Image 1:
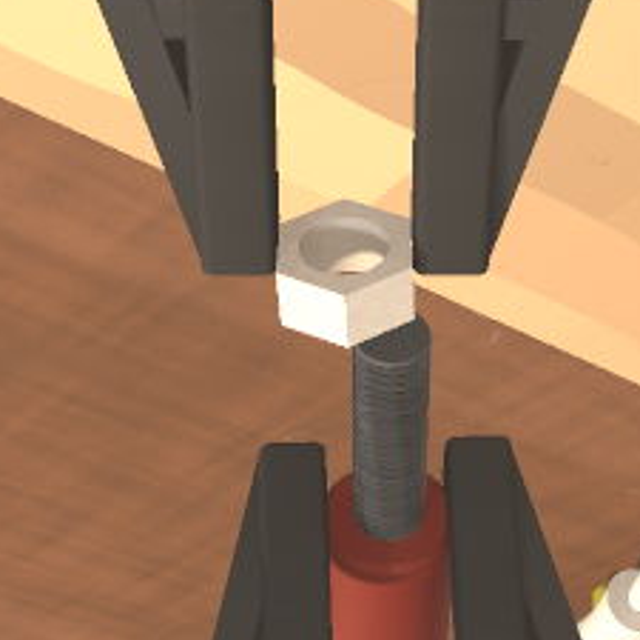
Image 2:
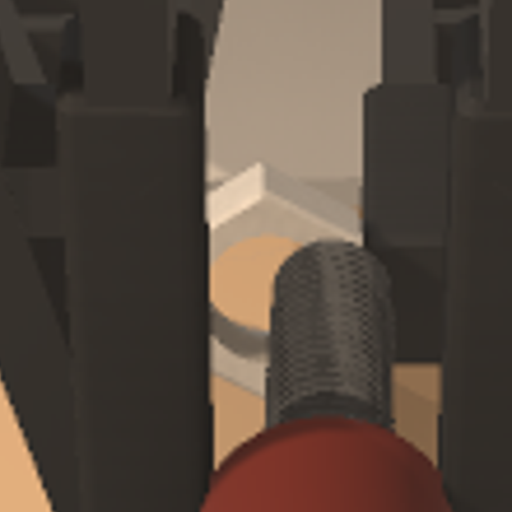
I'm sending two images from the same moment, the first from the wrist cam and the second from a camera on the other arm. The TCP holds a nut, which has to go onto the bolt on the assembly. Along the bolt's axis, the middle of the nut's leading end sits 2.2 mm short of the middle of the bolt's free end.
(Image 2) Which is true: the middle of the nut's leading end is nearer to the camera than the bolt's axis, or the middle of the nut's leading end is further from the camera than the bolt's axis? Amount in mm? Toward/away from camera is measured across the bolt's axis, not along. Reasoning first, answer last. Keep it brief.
Image 2: leading end at (267, 299), bolt at (331, 292)
Image 1: leading end at (348, 300), bolt at (392, 334)
Let g be the gap along the axis, d the offset away from image 2's camera, and s the offset to the right in image 2
s ≈ -3.1 mm
In image 2 it looks -0.4 mm out along the axis: 0.44 g - 0.9 d - 0.02 s = -0.4
In image 1 it looks 2.5 mm out along the axis: 0.65 g + 0.75 d + 0.07 s = 2.5
Solving: g = 2.3 mm, d = 1.6 mm
Answer: 1.6 mm further
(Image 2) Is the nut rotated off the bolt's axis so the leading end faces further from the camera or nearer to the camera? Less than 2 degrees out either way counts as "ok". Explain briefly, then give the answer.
Leading end at (267, 299)
10 mm back along its center line: (263, 239)
If it were straight, that would be at (272, 214)
The difference has a component of 24.7 px further from the camera
At about 17.64 px/mm, that's 24.7 / 17.64 = 1.4 mm
Its rear end leans asin(1.4 / 10) = 8° that way, so its leading end points nearer to the camera
Answer: nearer
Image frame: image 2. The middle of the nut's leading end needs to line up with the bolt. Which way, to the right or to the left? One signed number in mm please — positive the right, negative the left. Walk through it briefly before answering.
Leading end at (267, 299), bolt at (331, 292)
Gap along the axis ≈ 2.2 mm
Pushed straight on, it lands at (266, 320)
Its miss has a component of 63.6 px to the left
Scale that way ≈ 20.46 px/mm
Offset = 63.6 / 20.46 = 3.1 mm
Answer: 3.1
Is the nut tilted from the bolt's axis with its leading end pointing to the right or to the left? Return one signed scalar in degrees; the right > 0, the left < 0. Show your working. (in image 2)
Leading end at (267, 299)
10 mm back along its center line: (263, 239)
If it were straight, that would be at (272, 214)
The difference has a component of 8.4 px to the left
At about 19.14 px/mm, that's 8.4 / 19.14 = 0.4 mm
Its rear end leans asin(0.4 / 10) = 2° that way, so its leading end points to the right
Answer: 2
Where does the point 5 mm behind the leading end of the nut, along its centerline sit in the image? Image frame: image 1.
(344, 246)
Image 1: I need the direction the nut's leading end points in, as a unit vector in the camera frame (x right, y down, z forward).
[0.03, 0.74, 0.68]
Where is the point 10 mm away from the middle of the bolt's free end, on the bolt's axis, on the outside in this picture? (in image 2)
(332, 205)
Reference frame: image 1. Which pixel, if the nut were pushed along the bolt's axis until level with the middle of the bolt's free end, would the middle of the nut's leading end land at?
(348, 319)
